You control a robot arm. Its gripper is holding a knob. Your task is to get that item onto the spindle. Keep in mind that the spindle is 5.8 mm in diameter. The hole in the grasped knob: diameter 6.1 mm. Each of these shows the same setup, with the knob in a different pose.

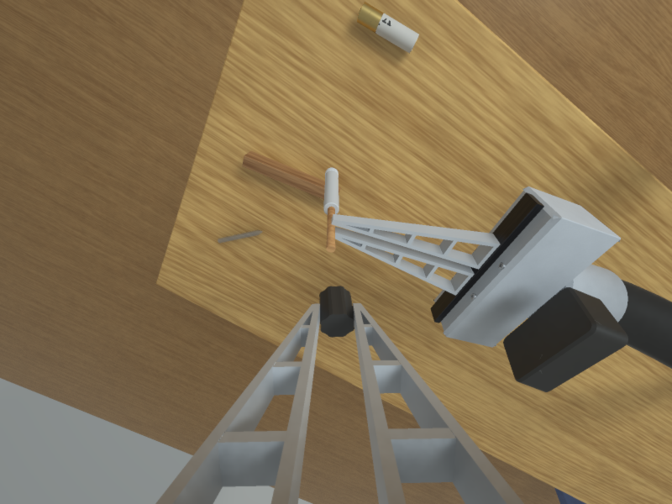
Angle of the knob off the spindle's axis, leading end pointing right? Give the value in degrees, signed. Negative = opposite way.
-4
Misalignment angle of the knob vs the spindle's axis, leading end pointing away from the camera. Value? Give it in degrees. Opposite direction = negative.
4
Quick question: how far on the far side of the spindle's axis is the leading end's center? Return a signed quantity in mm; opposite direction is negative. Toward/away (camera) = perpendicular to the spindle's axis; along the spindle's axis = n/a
2.9
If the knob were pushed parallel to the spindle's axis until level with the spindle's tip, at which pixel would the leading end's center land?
(334, 252)

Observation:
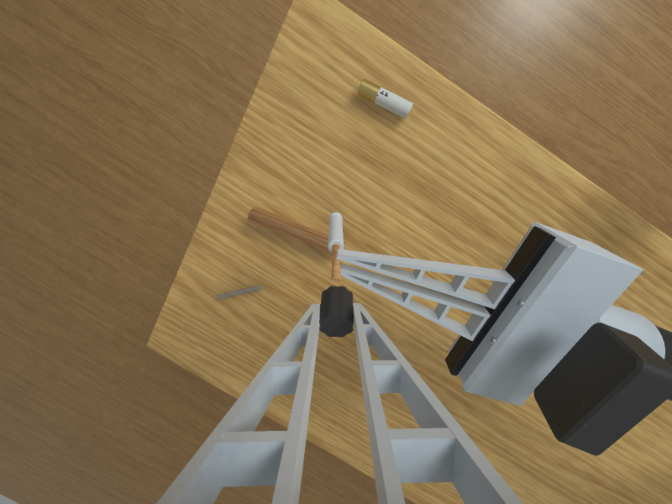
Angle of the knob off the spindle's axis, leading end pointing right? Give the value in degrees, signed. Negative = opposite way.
2
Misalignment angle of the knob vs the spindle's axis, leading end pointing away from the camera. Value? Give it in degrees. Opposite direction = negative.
-11
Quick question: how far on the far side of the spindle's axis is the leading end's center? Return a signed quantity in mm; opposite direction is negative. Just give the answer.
-1.1
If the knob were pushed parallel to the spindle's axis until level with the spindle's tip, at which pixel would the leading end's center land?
(337, 279)

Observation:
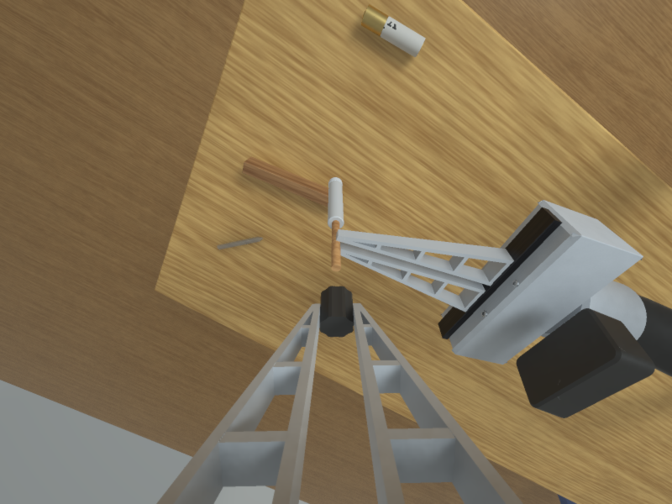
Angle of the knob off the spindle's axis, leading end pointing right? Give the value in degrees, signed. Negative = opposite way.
0
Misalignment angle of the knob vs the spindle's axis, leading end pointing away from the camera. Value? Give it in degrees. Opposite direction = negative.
0
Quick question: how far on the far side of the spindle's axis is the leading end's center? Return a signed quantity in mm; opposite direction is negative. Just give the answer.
0.0
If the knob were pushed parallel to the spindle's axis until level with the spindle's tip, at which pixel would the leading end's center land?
(336, 268)

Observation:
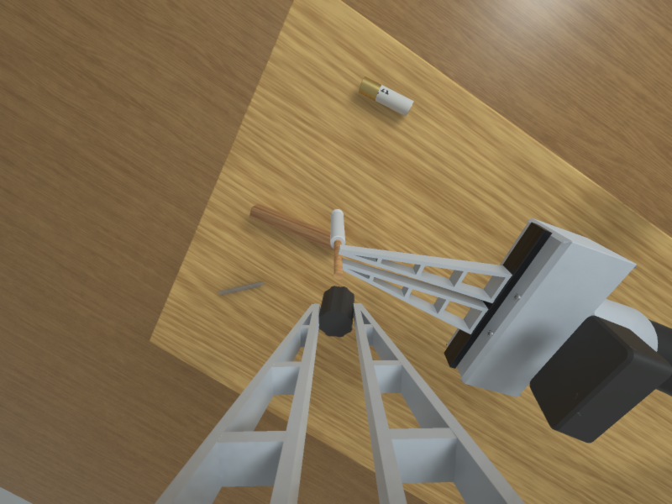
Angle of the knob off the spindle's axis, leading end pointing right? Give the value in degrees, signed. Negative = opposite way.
6
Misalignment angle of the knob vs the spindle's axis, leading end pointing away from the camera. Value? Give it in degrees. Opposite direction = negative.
-4
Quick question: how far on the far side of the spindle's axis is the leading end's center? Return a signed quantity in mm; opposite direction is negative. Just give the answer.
0.1
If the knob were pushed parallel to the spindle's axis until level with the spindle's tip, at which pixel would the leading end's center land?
(338, 275)

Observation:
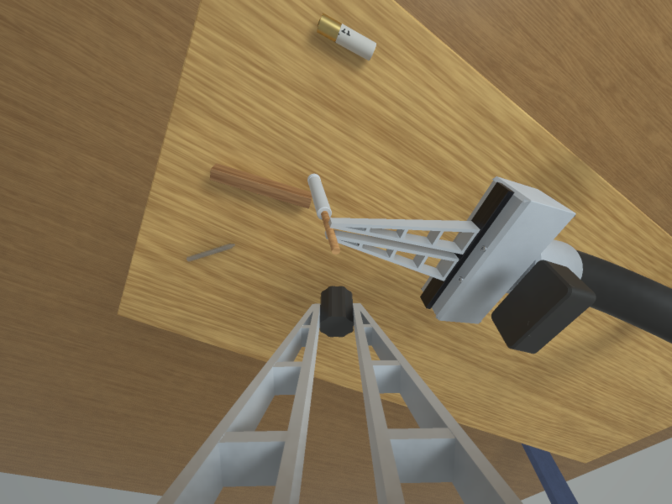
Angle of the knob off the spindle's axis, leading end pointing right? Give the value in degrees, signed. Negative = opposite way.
11
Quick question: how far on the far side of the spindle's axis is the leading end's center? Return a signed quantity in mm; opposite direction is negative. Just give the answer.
-4.8
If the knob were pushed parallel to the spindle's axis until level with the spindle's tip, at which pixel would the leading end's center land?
(323, 248)

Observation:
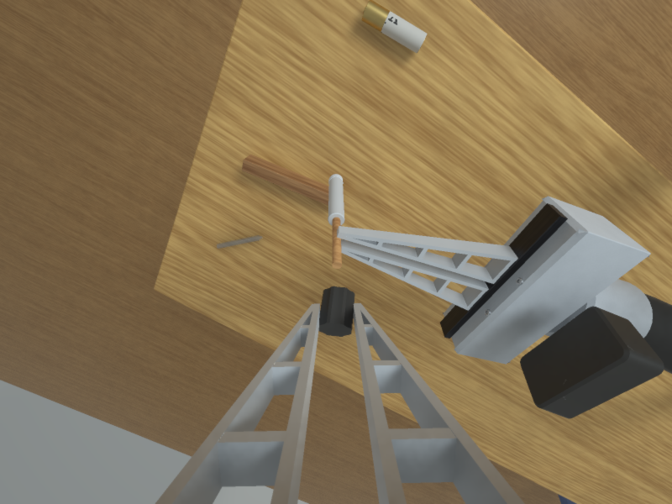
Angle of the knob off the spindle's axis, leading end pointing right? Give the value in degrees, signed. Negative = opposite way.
7
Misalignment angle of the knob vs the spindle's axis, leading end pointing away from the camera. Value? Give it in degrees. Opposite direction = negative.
-14
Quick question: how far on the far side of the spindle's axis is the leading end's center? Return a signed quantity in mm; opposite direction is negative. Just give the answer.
1.7
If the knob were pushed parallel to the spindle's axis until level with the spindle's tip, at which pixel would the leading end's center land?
(338, 267)

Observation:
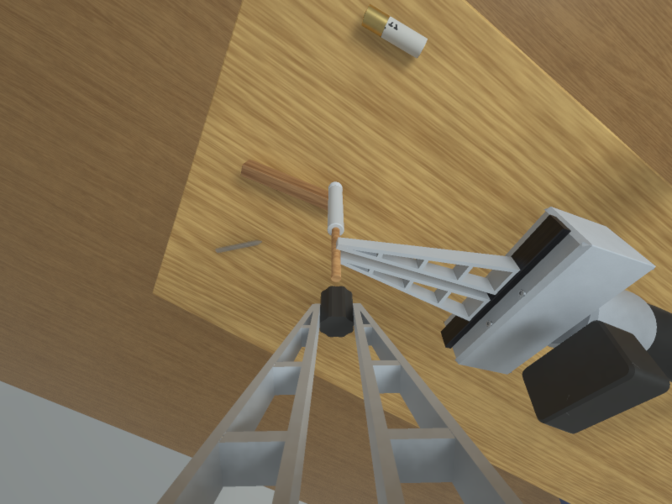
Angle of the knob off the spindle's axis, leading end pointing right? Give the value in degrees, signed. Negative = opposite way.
0
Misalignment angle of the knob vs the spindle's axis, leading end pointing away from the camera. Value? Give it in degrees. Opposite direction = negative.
0
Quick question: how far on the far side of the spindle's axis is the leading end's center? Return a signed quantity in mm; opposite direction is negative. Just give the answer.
0.0
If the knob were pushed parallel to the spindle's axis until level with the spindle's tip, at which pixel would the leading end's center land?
(336, 278)

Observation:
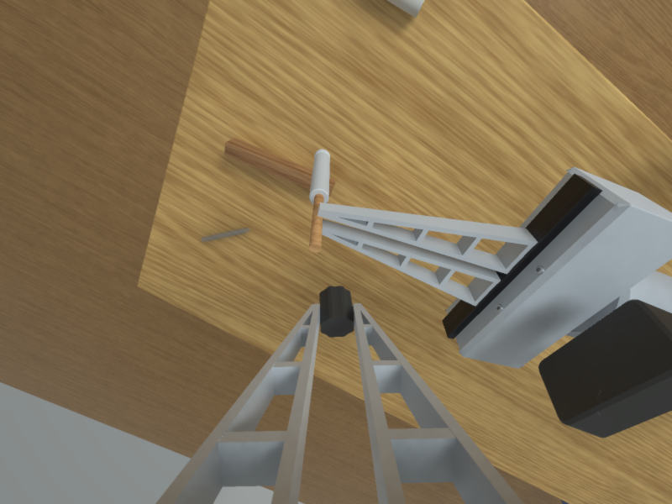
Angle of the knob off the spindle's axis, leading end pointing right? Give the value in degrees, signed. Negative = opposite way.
-4
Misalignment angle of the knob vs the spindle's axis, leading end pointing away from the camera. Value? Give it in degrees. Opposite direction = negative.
-1
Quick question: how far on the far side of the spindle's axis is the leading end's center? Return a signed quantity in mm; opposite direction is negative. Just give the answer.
32.2
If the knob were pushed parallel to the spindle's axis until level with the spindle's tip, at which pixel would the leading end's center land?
(334, 295)
